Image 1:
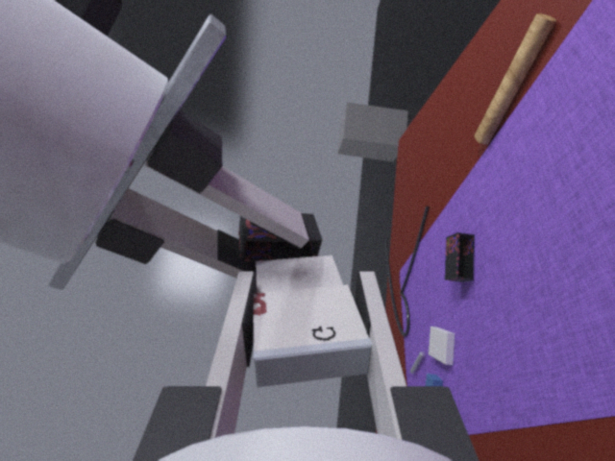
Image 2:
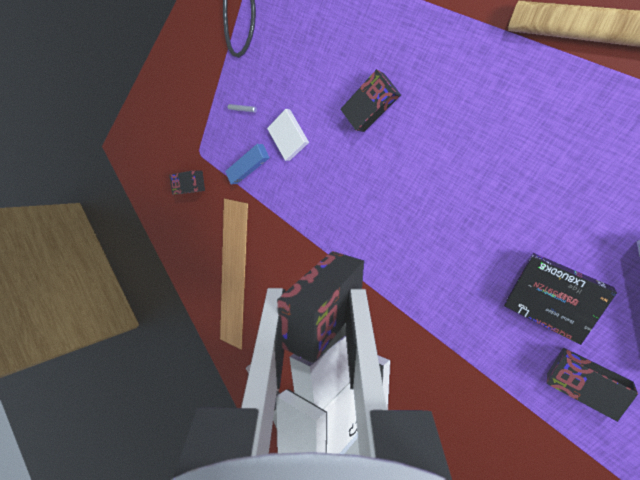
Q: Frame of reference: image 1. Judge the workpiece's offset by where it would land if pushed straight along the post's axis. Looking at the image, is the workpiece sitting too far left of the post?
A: Yes
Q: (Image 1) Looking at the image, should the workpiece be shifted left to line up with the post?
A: No
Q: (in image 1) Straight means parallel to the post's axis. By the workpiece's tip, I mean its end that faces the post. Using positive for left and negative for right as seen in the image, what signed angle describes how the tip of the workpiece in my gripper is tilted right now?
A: -2°
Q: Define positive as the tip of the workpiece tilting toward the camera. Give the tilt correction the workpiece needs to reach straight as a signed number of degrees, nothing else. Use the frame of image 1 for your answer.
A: 11
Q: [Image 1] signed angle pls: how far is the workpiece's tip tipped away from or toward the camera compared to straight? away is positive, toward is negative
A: +11°
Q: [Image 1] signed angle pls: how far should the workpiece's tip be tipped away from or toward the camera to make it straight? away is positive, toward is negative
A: -11°
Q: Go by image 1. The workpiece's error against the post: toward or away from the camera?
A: Toward
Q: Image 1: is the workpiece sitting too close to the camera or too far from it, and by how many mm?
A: too close to the camera, 3.7 mm
